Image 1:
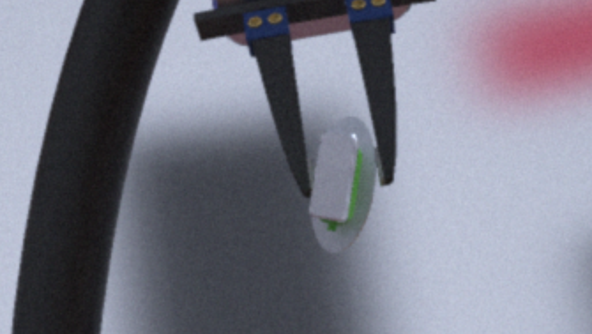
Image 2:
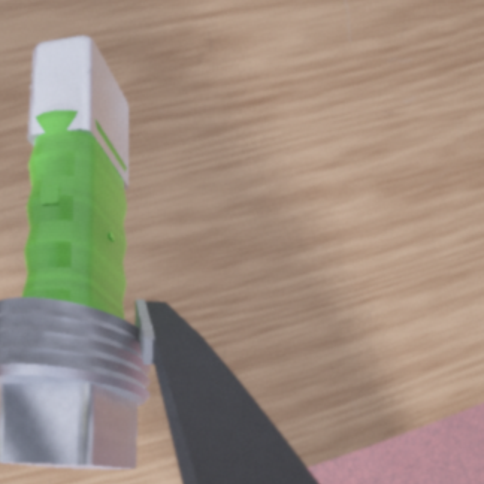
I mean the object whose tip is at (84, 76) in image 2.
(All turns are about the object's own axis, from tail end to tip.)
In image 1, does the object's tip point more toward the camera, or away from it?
toward

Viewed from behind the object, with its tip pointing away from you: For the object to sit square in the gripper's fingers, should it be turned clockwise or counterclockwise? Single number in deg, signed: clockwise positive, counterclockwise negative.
19

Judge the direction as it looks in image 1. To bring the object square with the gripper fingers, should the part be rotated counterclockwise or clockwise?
counterclockwise

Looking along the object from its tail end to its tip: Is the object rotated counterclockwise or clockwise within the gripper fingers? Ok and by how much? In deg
19° counterclockwise

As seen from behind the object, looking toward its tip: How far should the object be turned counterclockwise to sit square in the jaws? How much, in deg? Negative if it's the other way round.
-19
